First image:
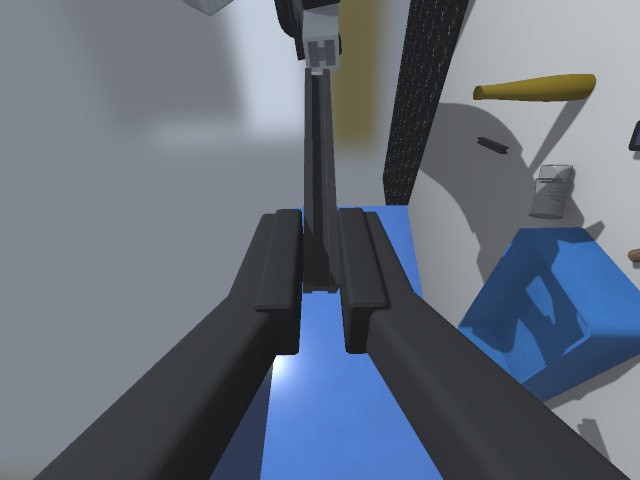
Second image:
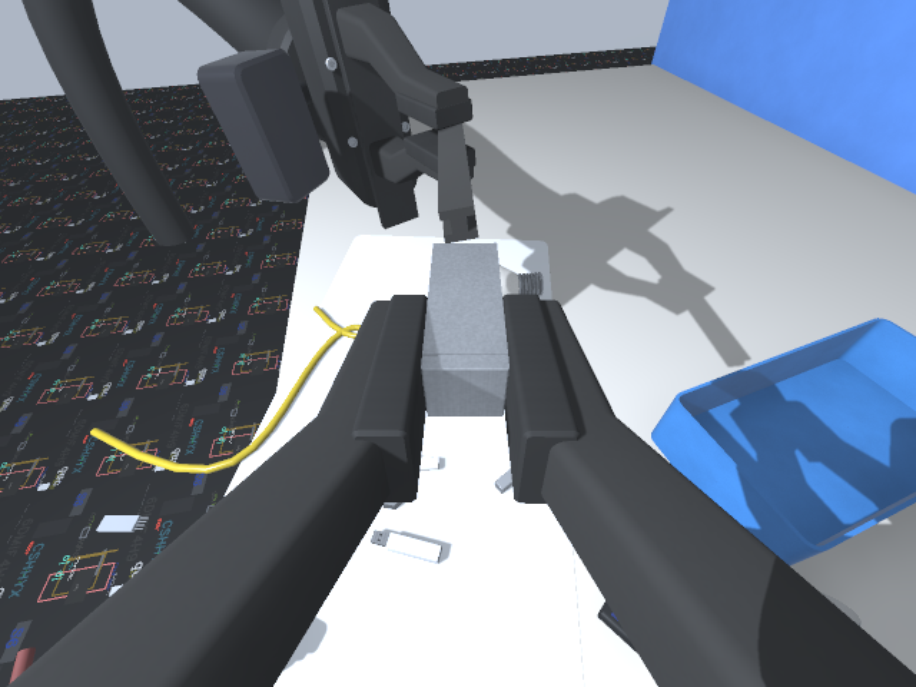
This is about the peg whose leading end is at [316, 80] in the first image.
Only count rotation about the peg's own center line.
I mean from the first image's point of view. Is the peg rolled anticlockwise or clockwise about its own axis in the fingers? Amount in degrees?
Clockwise, 4°
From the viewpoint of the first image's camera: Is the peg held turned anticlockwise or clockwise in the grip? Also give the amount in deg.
Clockwise, 4°
